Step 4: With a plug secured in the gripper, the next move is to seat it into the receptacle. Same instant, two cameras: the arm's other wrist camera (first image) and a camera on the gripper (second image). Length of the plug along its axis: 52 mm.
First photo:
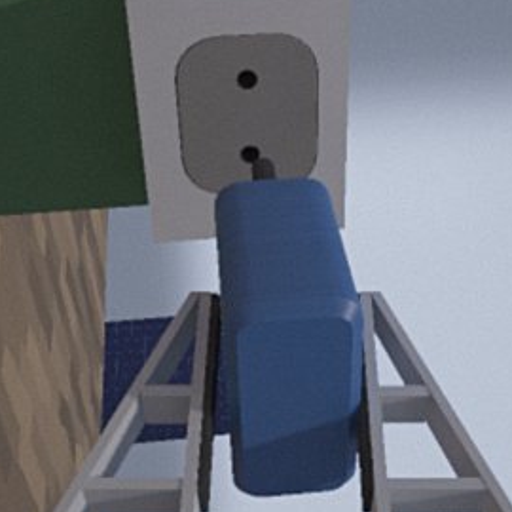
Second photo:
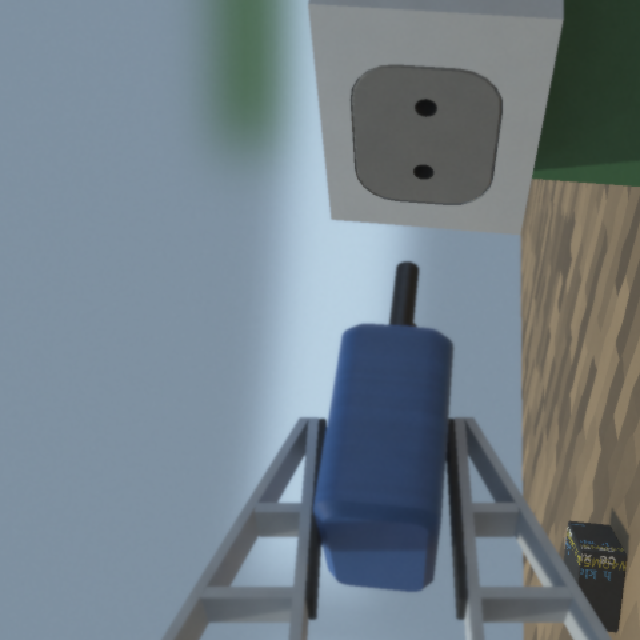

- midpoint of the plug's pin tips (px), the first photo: (263, 210)
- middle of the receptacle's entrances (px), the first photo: (248, 118)
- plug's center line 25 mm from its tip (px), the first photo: (276, 292)
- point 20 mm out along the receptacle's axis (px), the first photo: (256, 160)
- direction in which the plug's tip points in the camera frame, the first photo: [-0.11, -0.55, 0.83]
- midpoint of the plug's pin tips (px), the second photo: (407, 297)
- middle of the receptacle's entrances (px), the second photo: (424, 141)
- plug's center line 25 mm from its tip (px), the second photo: (394, 409)
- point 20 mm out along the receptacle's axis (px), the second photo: (416, 209)
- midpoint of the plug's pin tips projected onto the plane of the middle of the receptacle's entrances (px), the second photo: (426, 145)
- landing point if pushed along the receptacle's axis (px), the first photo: (246, 113)

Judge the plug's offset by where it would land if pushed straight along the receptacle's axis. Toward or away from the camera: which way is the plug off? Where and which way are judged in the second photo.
Away from the camera

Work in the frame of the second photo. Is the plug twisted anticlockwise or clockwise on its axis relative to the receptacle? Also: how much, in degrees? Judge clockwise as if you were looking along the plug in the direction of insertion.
0°

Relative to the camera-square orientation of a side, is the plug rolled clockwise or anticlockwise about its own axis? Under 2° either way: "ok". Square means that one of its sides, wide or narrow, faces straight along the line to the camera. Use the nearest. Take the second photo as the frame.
anticlockwise

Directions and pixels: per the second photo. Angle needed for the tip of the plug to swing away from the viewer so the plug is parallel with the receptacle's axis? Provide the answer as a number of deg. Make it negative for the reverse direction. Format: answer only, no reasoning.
-1

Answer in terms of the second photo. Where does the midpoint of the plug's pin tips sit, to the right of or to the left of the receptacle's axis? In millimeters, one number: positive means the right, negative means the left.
0.4
